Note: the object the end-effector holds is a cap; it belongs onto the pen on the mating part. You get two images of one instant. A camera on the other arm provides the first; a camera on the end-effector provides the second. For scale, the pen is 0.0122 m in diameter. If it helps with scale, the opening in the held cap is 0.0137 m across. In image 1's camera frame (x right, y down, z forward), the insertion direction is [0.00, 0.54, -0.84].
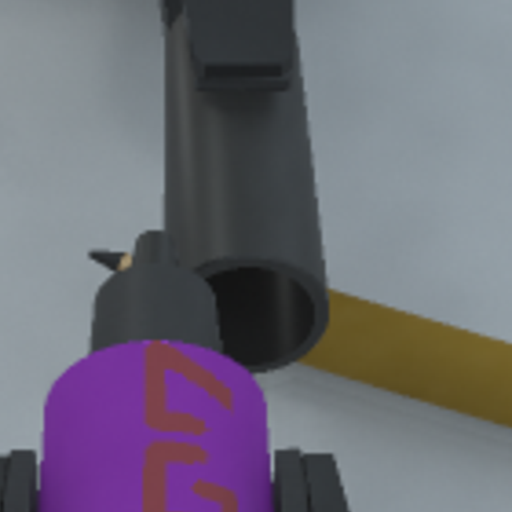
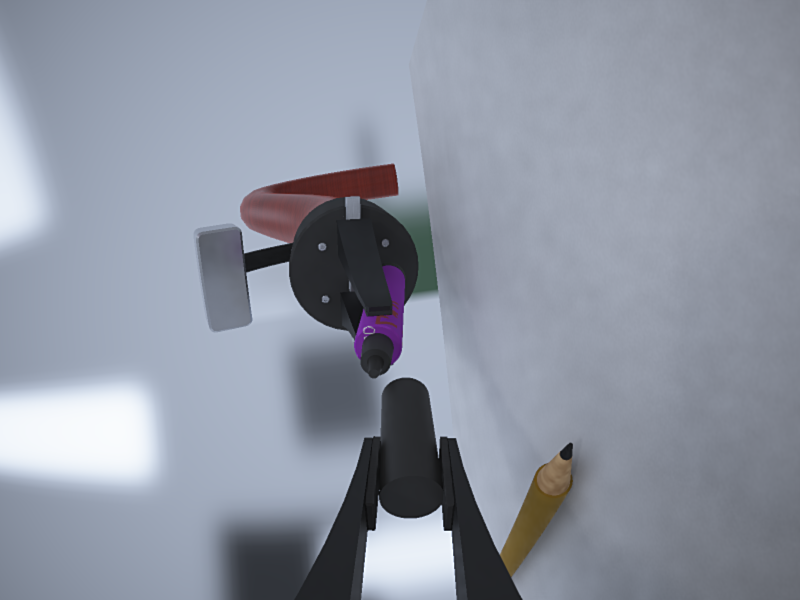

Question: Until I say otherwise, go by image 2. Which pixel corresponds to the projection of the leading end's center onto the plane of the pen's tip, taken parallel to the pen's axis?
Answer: (405, 396)

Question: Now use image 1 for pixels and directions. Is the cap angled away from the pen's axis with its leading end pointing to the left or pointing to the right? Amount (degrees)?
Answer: 0.6° left

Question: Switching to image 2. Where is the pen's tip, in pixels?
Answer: (373, 373)

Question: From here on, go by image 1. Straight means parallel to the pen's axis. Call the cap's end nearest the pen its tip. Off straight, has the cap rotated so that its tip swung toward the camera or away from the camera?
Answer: Toward the camera

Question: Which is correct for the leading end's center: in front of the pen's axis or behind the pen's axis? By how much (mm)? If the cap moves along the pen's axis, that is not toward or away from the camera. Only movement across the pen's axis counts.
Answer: 11.2 mm behind

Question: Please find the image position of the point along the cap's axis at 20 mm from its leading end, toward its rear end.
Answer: (239, 192)

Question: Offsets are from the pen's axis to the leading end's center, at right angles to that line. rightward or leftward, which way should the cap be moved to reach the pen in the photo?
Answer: leftward

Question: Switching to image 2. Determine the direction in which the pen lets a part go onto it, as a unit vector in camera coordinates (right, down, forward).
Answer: [0.02, -0.34, 0.94]

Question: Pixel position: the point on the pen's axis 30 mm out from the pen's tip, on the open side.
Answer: (365, 426)

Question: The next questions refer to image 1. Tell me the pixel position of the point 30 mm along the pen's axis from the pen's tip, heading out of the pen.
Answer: (153, 55)

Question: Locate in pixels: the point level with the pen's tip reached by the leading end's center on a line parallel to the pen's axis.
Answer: (246, 322)

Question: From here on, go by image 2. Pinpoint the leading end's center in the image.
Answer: (405, 397)

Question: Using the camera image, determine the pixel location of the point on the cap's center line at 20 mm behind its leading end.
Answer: (407, 432)

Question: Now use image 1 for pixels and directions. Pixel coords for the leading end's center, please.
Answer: (246, 318)

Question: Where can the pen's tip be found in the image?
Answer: (154, 244)
